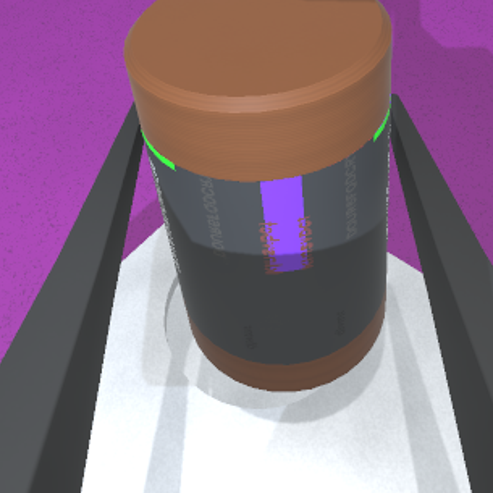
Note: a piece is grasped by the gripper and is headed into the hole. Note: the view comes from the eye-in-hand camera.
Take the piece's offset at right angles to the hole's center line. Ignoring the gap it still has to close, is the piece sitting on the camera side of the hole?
Yes

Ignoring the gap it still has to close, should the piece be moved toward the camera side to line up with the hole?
No

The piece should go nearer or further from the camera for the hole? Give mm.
Further, 5 mm.

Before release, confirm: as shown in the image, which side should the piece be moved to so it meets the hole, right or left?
Left

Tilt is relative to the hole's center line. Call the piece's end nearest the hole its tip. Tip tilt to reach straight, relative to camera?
5° away from the camera.

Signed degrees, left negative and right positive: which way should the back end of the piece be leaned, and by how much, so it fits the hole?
+4°
